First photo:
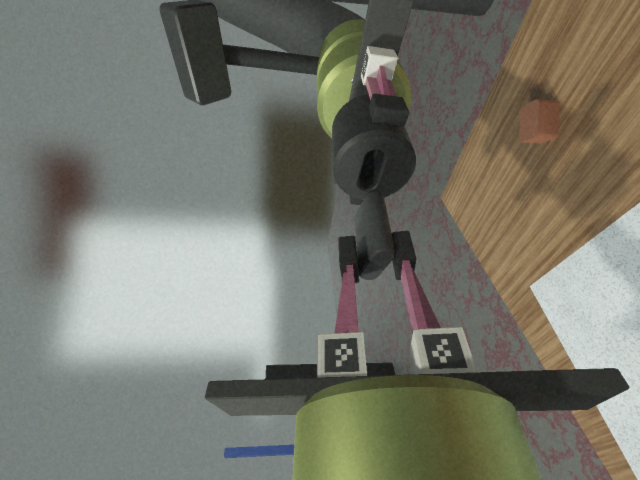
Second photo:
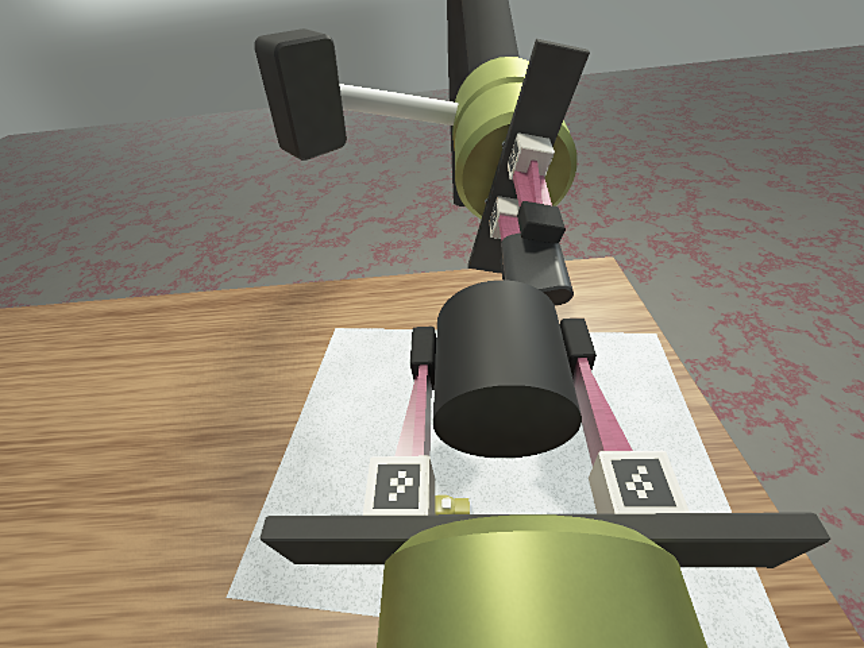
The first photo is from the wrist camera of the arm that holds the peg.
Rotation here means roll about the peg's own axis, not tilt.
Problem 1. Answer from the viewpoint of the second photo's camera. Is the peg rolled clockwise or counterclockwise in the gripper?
counterclockwise
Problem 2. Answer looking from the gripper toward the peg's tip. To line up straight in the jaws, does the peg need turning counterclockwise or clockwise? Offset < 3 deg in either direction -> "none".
counterclockwise
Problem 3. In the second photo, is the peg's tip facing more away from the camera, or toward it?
toward
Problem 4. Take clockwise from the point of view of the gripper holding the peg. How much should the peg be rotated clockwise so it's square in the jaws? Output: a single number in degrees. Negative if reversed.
-27
